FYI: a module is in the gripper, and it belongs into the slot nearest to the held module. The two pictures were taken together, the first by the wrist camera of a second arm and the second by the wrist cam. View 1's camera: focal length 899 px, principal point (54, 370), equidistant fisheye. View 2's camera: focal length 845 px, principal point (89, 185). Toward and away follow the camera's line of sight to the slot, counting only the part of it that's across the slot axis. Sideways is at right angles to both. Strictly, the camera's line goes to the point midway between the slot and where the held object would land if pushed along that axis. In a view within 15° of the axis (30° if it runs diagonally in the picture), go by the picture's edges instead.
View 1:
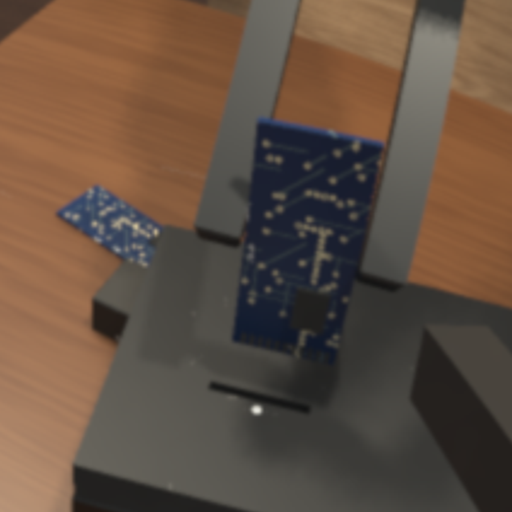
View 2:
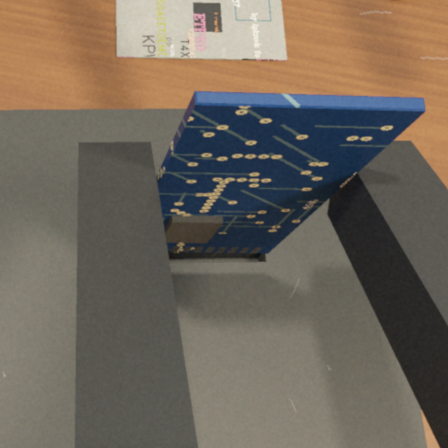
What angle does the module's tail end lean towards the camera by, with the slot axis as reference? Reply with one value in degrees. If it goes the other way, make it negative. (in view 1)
-4
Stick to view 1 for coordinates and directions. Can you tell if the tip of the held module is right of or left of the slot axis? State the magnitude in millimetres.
right, 3 mm
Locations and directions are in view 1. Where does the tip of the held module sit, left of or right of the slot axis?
right
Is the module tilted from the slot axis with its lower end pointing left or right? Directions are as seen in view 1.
right
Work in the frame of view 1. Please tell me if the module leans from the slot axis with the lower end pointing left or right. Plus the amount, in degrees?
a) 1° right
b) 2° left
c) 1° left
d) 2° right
d
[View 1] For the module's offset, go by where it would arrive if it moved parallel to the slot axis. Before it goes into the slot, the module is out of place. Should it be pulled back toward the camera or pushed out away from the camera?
Pulled back
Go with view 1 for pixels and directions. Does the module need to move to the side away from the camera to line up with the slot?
No
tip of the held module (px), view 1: (282, 351)
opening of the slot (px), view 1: (259, 397)
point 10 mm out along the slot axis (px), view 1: (265, 372)
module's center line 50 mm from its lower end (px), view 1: (313, 178)
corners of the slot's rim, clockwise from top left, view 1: (210, 380), (311, 405), (309, 414), (207, 389)
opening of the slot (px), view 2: (198, 256)
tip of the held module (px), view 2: (197, 248)
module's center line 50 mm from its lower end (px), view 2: (280, 140)
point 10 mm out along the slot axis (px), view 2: (207, 239)
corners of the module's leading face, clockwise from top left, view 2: (126, 242), (267, 244), (268, 253), (127, 251)
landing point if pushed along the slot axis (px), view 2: (185, 273)
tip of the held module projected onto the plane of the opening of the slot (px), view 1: (273, 389)
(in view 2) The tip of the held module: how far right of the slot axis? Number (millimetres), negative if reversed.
-1
